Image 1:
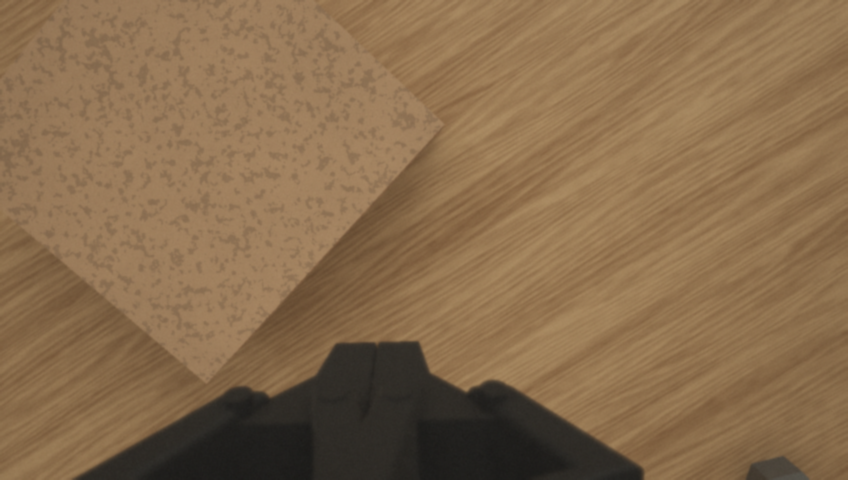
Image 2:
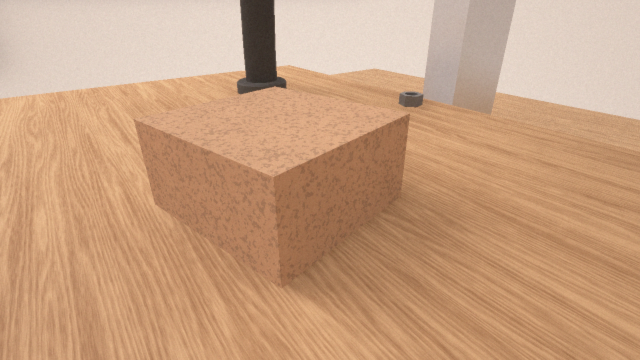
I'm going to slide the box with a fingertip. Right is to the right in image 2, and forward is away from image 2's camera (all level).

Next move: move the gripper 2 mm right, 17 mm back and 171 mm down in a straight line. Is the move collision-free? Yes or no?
No
